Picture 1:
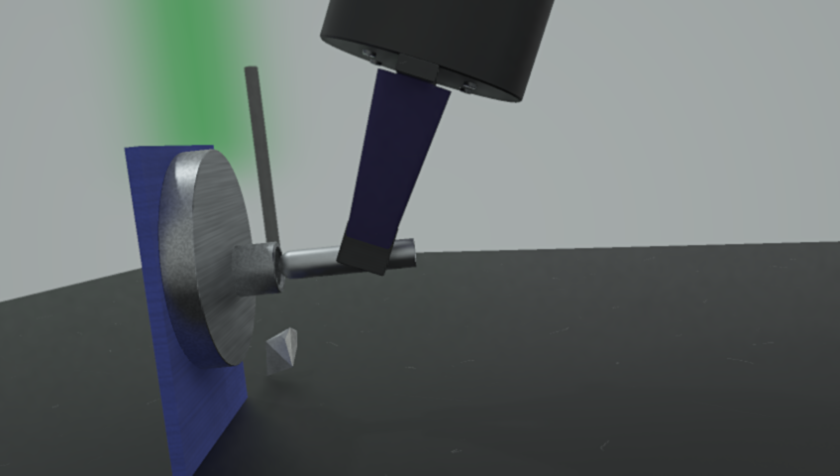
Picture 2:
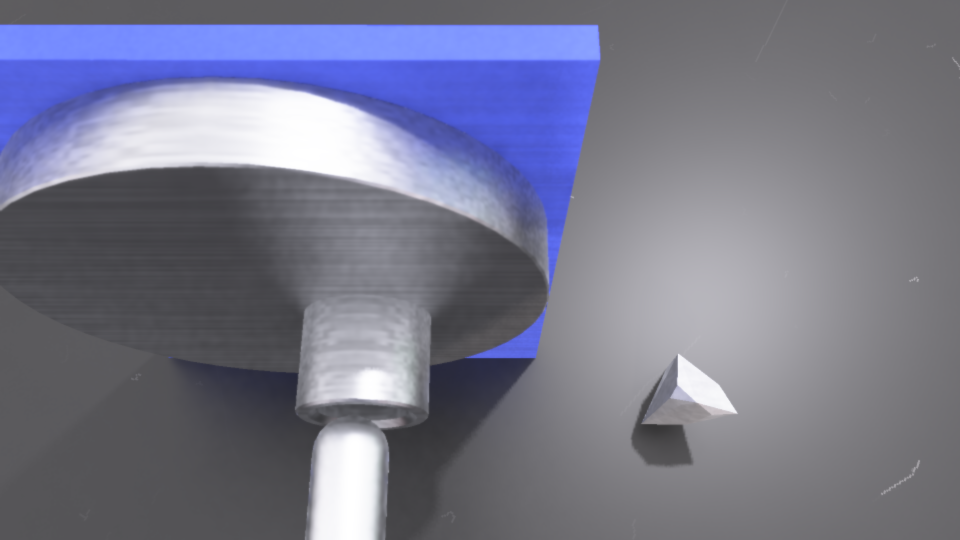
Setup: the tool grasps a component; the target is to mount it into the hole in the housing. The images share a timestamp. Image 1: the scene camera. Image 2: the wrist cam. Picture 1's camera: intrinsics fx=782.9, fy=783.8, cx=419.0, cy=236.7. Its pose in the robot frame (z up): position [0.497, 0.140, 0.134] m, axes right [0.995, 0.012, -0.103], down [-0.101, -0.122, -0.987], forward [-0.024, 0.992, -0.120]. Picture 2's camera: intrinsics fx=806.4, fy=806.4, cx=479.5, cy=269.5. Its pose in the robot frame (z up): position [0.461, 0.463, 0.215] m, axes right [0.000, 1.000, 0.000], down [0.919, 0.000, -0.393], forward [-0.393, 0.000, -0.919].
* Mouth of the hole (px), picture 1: [279, 267]
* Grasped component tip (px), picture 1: [279, 266]
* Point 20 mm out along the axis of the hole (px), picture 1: [329, 262]
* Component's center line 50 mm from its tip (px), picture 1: [405, 253]
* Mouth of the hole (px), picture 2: [362, 417]
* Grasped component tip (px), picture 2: [353, 417]
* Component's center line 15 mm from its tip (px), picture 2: [346, 518]
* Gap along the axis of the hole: 0.2 mm
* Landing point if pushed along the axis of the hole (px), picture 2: [353, 416]
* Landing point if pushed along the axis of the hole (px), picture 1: [278, 266]
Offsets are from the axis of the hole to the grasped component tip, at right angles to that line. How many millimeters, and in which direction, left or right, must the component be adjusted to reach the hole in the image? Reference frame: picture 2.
1.4 mm, right
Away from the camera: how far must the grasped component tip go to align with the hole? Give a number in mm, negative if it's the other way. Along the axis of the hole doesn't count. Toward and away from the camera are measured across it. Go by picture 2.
+0.4
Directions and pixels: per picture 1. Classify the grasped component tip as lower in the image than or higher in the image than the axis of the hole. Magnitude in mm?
Higher, 0.4 mm
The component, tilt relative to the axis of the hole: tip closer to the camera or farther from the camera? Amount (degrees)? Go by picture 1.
0°
